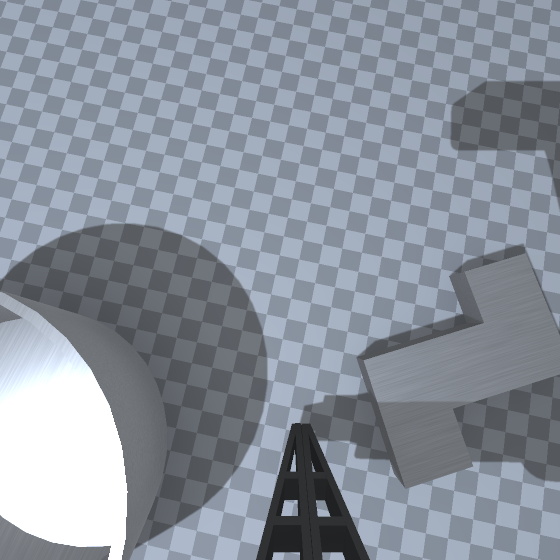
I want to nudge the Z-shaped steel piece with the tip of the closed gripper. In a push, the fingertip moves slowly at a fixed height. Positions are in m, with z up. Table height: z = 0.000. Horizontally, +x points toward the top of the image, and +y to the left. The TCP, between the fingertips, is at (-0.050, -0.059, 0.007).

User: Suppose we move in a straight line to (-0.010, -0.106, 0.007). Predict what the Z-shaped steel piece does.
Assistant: It slides, and turns clockwise by about 15° (seen from above).

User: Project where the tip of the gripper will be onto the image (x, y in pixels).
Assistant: (403, 337)

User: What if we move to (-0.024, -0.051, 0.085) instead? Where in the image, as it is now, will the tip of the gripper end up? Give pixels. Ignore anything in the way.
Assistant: (287, 421)
